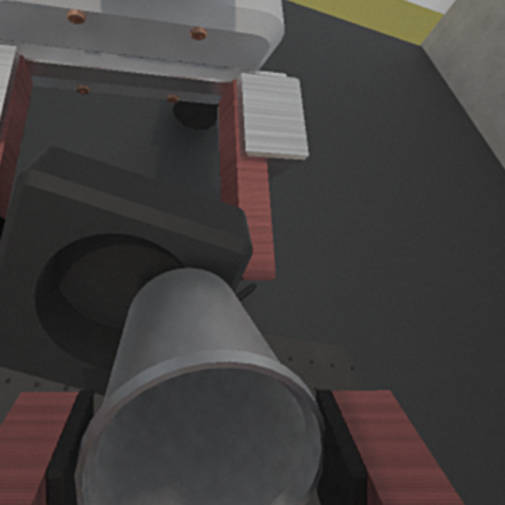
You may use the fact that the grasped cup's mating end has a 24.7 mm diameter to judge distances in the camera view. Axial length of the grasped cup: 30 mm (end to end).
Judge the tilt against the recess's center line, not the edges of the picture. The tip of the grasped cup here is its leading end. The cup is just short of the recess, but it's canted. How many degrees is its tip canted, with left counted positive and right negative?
+7.9°
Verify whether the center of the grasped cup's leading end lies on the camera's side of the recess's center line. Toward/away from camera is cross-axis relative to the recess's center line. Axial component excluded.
yes
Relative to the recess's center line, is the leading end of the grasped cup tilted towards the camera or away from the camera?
away
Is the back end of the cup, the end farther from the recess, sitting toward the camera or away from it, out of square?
Toward the camera
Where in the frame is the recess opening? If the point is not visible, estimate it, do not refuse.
[117, 305]
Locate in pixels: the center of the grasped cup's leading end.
[183, 317]
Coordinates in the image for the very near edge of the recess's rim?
[126, 234]
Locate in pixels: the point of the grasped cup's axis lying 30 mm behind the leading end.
[206, 468]
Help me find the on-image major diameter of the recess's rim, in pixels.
166 px
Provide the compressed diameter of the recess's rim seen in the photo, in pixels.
135 px
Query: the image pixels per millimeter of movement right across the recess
4.3
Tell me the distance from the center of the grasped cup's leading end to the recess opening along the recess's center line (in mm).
4.0 mm
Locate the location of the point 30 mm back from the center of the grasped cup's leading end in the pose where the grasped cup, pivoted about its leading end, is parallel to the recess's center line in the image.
[175, 480]
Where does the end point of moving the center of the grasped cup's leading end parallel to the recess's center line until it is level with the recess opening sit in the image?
[184, 304]
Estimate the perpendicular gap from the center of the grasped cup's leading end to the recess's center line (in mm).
15.6 mm
